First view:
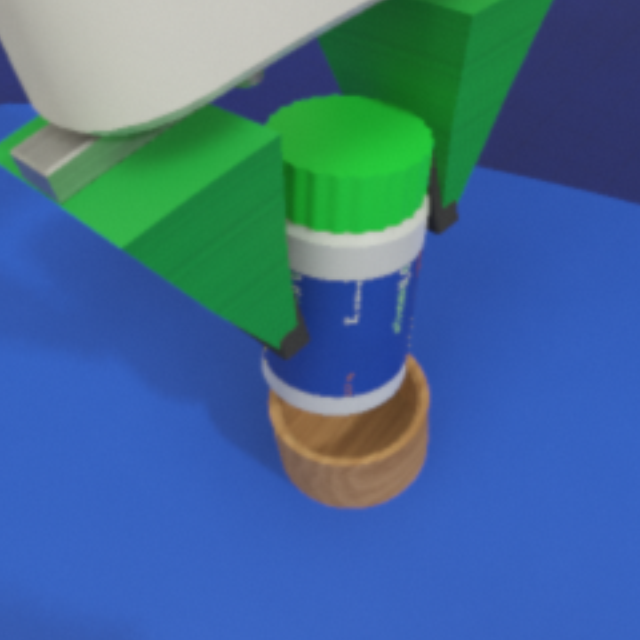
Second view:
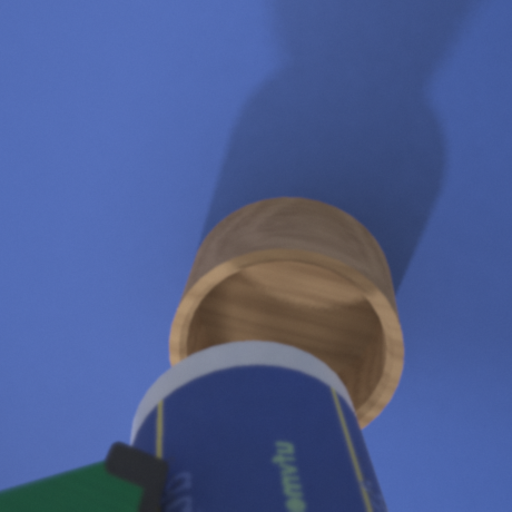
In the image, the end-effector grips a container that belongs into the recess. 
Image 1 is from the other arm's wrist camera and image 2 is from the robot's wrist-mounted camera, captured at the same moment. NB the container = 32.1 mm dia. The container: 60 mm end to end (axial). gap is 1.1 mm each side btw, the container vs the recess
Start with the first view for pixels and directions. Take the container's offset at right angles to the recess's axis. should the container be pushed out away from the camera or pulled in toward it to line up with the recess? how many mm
pushed out away from the camera, 4.7 mm
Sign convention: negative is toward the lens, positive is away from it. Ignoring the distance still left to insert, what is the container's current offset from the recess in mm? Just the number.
-4.7
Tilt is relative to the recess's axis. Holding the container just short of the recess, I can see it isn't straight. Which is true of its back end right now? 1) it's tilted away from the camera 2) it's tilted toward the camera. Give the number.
1
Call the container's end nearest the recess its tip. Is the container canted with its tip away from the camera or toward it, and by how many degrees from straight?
Tip toward the camera, 8.0°
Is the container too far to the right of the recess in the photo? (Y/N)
N
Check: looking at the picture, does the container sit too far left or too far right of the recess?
Too far left
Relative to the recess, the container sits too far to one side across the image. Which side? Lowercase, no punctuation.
left
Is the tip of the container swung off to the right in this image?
No.
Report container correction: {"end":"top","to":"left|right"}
{"end":"top","to":"left"}
